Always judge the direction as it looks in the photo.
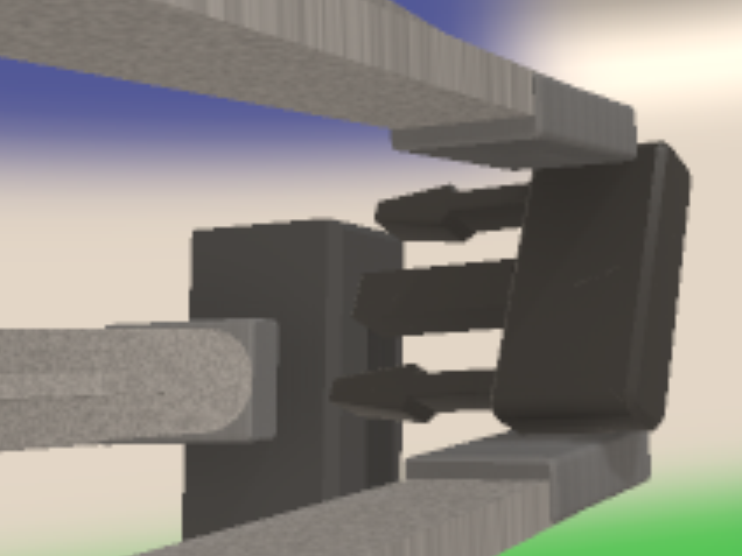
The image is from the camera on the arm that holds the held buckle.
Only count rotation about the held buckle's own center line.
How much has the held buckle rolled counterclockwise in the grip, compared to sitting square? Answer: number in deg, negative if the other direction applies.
-25
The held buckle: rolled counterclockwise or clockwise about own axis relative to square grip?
clockwise
